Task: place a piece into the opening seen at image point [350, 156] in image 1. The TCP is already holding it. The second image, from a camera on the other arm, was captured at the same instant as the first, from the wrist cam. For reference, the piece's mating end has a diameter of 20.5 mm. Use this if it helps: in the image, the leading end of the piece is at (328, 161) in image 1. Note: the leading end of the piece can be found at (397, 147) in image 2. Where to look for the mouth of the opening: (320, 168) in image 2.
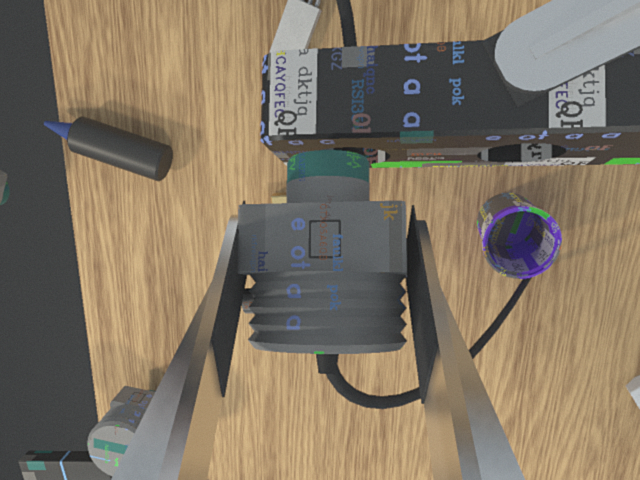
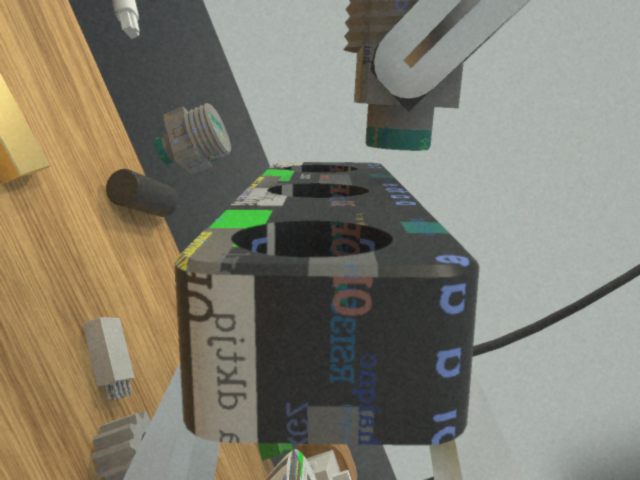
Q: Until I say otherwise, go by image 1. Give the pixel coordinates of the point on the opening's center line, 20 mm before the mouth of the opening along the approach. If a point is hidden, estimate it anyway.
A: (349, 224)
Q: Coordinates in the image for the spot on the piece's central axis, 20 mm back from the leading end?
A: (327, 240)
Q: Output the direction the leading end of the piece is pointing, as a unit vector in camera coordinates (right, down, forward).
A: [0.01, -0.99, 0.12]
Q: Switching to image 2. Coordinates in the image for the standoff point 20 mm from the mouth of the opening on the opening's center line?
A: (321, 102)
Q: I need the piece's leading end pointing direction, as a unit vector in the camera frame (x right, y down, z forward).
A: [-0.05, 0.97, 0.25]
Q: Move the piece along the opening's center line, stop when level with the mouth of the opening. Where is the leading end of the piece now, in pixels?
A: (396, 168)
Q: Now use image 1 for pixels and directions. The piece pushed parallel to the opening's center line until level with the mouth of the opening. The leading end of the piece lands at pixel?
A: (328, 135)
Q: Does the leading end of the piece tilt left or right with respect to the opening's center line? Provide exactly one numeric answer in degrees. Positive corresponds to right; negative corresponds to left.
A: -0.9
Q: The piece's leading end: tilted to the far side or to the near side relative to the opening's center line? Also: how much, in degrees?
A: 2.6° to the far side
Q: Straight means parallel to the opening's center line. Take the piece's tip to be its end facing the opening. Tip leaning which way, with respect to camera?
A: Away from the camera.
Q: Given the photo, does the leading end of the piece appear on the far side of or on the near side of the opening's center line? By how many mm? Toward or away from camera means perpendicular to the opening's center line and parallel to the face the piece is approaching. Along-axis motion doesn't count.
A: 23.6 mm to the near side
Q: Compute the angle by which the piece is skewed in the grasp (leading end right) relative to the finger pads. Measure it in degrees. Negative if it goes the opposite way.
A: -1.3
